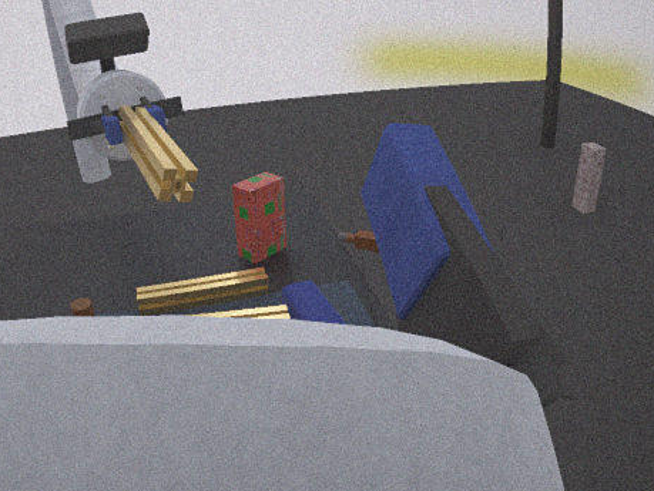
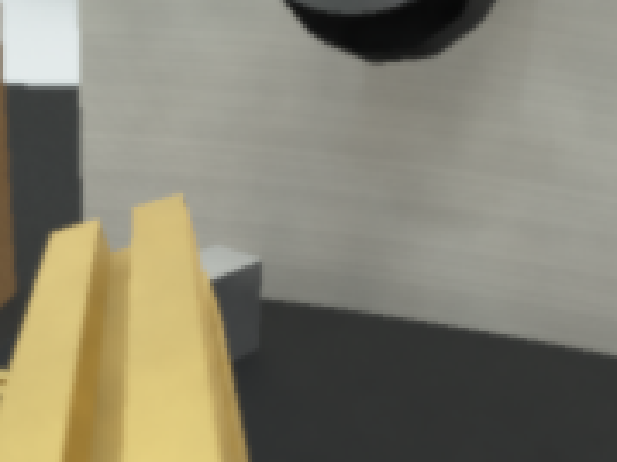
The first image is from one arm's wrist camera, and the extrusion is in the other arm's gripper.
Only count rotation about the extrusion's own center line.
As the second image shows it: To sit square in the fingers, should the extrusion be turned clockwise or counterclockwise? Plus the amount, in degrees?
Clockwise, 18.9°
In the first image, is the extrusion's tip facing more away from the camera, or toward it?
Toward
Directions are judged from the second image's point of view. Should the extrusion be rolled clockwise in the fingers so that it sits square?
Yes
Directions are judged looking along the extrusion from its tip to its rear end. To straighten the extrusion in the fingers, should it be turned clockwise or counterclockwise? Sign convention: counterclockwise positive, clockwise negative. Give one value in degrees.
18.9
